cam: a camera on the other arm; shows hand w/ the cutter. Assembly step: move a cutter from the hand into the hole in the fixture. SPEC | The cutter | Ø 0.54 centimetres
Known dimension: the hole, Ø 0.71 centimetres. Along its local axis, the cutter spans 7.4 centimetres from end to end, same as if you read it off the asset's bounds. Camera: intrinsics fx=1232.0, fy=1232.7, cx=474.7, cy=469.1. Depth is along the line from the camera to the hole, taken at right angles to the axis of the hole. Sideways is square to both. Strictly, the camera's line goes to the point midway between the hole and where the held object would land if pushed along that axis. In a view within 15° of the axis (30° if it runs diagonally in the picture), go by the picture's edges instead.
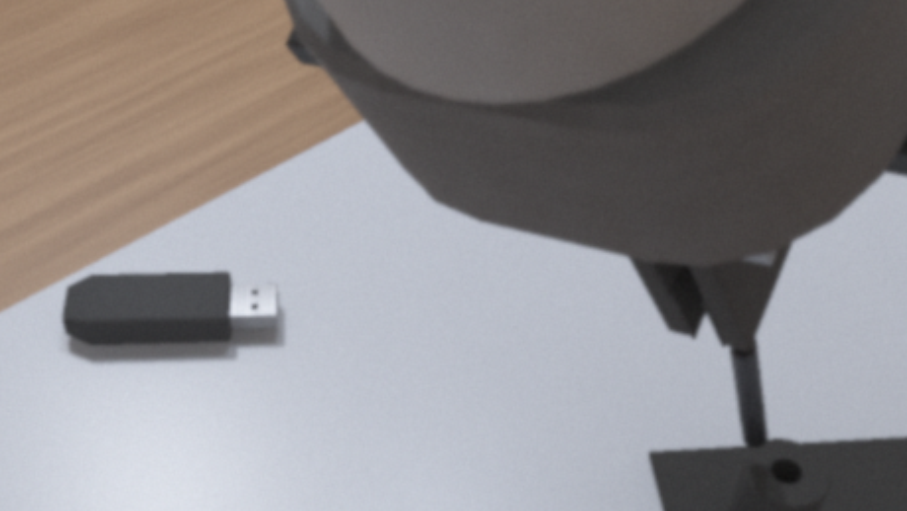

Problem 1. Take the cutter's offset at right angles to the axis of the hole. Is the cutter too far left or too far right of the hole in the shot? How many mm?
Left, 8.5 mm
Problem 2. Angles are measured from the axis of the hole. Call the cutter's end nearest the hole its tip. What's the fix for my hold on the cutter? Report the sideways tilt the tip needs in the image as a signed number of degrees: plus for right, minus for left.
-13°
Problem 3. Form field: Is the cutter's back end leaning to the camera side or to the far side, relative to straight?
The back end leans 14° to the camera side.
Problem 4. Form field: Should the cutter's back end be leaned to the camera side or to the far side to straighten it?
The back end should be leaned 14° to the far side.
